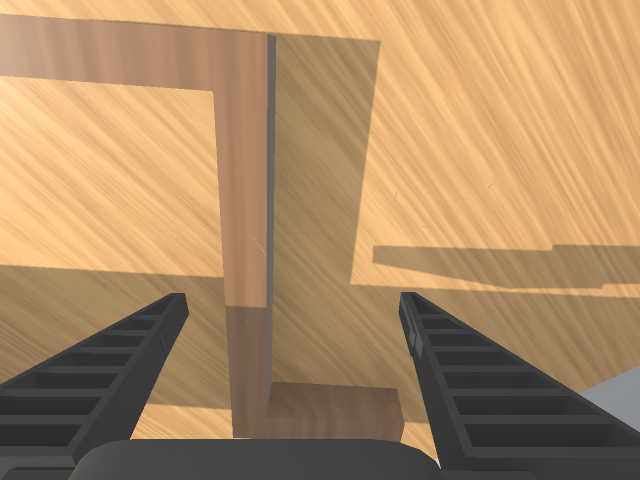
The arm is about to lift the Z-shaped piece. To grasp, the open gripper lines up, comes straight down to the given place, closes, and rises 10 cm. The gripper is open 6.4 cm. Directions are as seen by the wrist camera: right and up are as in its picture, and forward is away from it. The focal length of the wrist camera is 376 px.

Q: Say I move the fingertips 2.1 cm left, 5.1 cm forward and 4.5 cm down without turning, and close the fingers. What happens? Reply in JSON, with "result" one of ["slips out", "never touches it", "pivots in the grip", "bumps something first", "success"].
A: {"result": "success"}

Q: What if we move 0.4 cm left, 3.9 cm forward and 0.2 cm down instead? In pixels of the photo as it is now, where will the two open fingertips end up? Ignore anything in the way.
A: [212, 291] and [370, 290]

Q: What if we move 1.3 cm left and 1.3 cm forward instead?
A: [162, 297] and [352, 296]
